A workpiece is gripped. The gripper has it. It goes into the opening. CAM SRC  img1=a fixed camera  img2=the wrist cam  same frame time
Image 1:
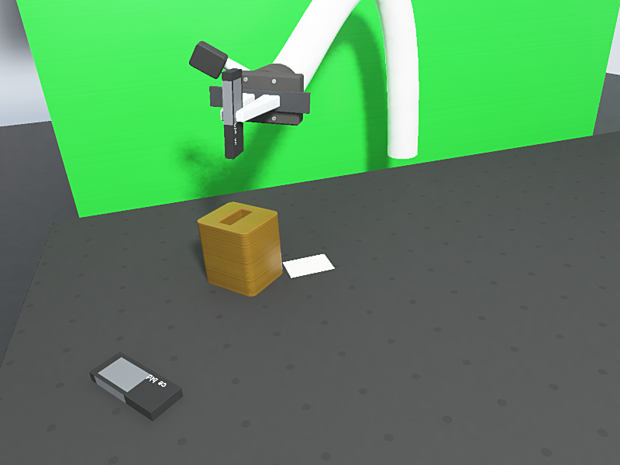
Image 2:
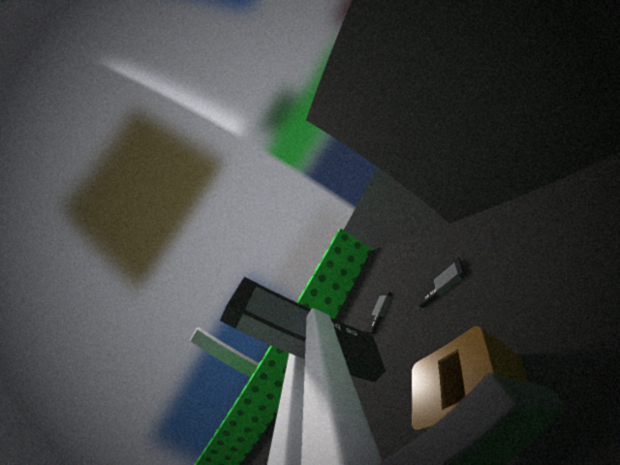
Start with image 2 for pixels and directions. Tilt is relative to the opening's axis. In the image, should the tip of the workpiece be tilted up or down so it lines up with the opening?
down

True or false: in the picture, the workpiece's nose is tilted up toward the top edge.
True

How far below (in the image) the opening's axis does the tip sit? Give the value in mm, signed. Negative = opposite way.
7.0

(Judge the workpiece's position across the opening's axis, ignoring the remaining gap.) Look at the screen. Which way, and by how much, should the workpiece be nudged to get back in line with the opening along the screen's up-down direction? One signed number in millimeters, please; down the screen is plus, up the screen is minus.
-7.0 mm

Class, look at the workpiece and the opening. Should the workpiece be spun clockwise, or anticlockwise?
clockwise

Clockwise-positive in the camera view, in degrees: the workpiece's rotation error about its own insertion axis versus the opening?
-21°
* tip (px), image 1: (234, 154)
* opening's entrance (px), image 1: (235, 216)
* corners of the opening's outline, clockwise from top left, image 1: (217, 221), (241, 207), (253, 210), (230, 224)
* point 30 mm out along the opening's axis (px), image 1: (232, 190)
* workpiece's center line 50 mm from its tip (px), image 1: (233, 105)
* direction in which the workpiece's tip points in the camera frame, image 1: [-0.03, 0.90, 0.42]
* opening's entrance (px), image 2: (451, 378)
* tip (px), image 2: (374, 357)
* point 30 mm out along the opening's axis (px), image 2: (425, 367)
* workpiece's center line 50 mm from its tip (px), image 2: (294, 326)
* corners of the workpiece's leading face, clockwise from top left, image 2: (373, 335), (386, 370), (375, 382), (364, 346)
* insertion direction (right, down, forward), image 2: [0.84, 0.54, 0.08]
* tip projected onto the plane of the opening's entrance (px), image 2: (446, 387)
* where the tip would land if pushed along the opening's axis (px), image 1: (242, 215)

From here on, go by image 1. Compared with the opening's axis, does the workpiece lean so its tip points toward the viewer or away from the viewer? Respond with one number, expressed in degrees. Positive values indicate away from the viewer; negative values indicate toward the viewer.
-1

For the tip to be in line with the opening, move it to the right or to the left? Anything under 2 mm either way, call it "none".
left

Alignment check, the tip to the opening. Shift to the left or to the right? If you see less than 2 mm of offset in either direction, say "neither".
left
